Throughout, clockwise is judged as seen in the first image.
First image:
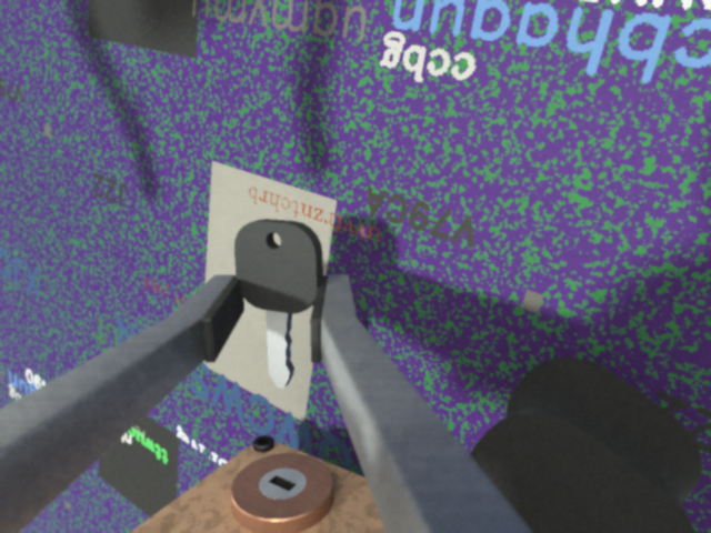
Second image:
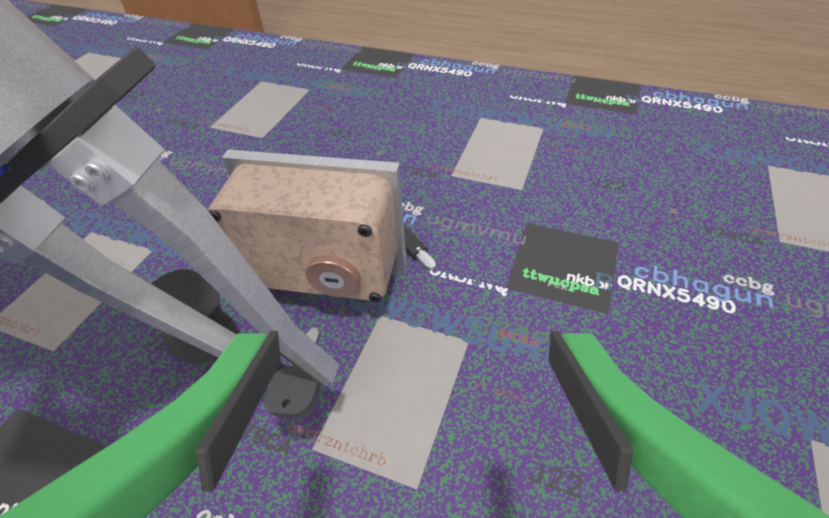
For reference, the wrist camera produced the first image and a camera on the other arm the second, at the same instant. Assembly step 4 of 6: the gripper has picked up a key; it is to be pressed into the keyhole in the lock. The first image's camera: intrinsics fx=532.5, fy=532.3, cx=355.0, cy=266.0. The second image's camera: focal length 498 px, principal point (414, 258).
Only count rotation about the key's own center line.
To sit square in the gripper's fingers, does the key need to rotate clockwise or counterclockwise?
Counterclockwise
